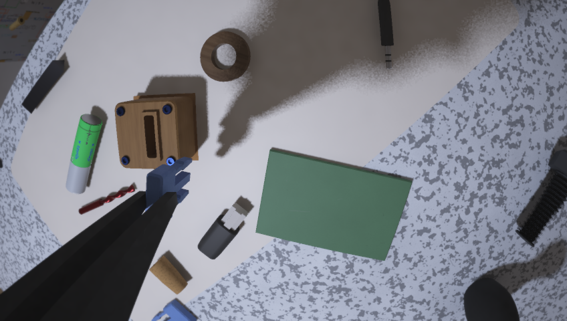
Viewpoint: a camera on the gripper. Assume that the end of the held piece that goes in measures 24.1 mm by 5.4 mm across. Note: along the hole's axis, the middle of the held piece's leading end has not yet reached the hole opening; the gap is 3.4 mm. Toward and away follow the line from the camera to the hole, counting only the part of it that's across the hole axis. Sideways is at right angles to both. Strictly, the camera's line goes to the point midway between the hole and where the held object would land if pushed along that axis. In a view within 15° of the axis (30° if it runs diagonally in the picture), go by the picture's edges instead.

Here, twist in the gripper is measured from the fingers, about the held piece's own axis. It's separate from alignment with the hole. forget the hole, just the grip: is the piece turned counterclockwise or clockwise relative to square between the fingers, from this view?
clockwise
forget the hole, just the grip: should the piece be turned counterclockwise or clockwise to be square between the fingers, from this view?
counterclockwise
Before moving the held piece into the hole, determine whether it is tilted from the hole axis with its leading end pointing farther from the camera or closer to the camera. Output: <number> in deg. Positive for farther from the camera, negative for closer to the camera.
-0.4
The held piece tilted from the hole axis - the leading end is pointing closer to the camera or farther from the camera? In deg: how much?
0.4° closer
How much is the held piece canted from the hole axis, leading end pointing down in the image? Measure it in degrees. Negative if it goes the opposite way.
1.1
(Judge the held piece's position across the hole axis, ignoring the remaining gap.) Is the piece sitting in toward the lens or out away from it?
in
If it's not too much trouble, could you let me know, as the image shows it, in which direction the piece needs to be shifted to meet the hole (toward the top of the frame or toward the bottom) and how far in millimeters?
Toward the top of the frame, 30.1 mm
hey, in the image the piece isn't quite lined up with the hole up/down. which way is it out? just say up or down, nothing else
down
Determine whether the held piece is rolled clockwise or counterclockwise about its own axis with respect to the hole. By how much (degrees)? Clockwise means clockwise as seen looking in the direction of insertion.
10.9° clockwise
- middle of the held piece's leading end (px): [186, 175]
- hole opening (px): [150, 136]
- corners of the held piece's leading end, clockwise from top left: [183, 156], [192, 158], [188, 193], [180, 191]
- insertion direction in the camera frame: [0.05, -0.26, 0.96]
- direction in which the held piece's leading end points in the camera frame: [0.07, -0.25, 0.97]
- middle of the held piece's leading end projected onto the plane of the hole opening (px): [188, 173]
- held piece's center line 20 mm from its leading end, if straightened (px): [173, 187]
